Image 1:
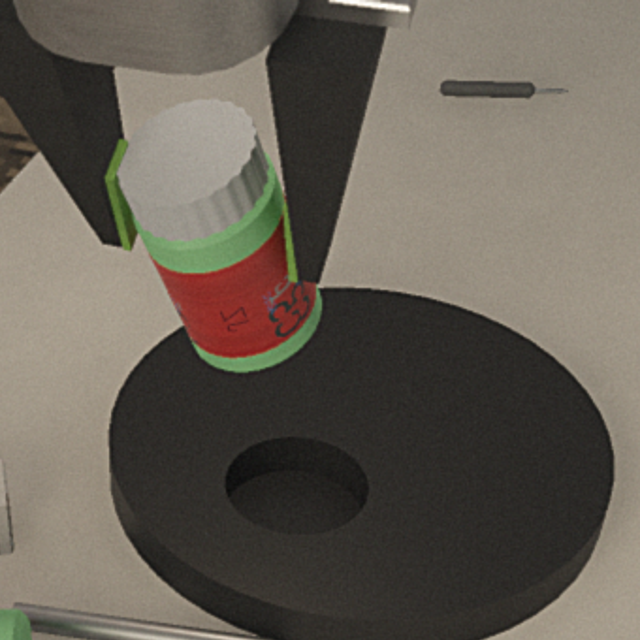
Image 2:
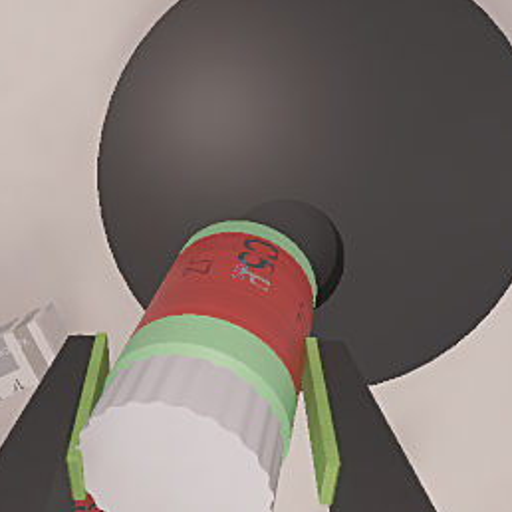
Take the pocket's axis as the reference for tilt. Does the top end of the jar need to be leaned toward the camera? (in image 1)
No
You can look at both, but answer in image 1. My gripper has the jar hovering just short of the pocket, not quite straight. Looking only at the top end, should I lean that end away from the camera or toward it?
Away from the camera.
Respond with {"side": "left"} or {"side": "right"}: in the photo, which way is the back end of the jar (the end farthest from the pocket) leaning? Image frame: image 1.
{"side": "left"}
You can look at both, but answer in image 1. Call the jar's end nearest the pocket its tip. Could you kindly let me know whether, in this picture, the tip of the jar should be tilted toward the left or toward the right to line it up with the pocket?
The tip should be tilted toward the left.
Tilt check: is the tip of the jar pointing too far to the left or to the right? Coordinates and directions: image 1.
right
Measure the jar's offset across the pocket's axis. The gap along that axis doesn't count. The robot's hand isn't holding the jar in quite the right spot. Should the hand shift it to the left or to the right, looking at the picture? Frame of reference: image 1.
It should shift it to the right.
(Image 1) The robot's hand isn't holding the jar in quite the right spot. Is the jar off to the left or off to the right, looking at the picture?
It's off to the left.
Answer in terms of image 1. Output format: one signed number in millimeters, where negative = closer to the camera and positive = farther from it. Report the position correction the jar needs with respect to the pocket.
-10
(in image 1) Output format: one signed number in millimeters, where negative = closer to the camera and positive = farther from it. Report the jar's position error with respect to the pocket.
10
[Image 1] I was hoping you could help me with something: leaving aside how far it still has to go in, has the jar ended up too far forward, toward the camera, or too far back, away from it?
back
